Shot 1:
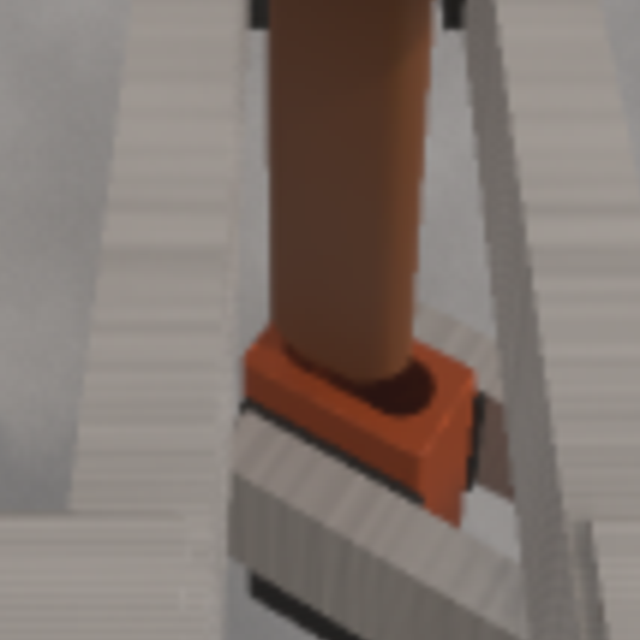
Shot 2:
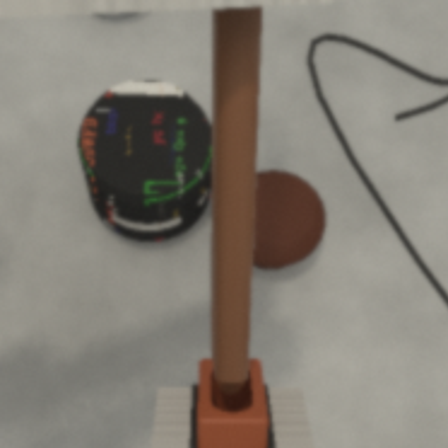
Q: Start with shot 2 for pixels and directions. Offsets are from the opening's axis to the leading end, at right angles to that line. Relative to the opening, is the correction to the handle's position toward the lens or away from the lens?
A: Toward the lens
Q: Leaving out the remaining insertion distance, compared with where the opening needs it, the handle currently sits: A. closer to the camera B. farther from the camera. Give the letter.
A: B
